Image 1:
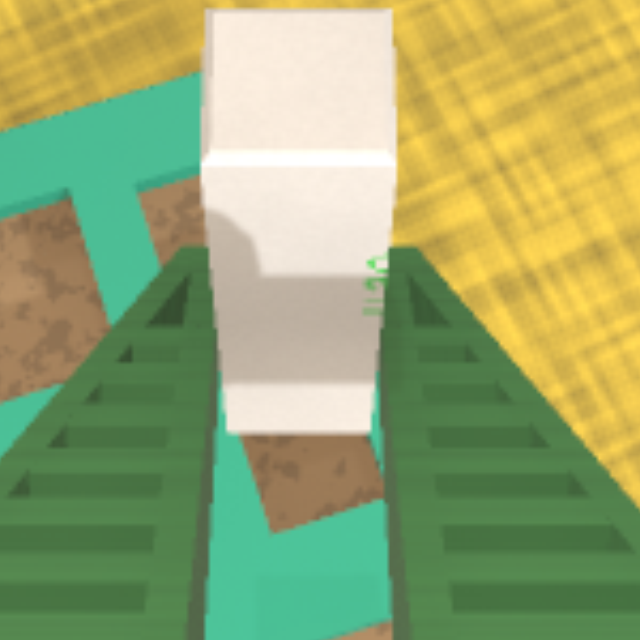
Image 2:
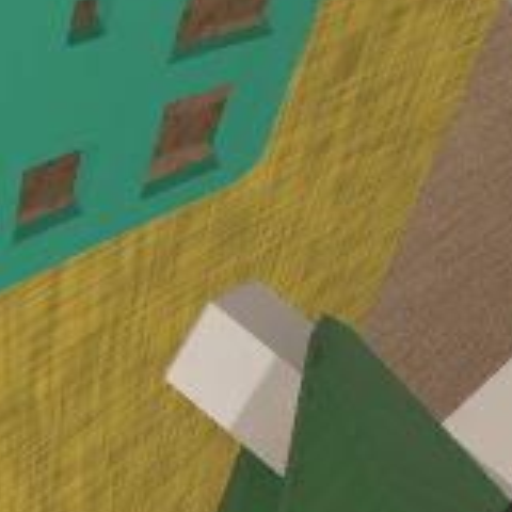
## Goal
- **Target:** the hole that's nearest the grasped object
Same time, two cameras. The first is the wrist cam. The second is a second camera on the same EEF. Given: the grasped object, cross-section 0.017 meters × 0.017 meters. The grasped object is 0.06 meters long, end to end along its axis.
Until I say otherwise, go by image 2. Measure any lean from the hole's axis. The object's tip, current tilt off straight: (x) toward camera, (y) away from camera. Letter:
x
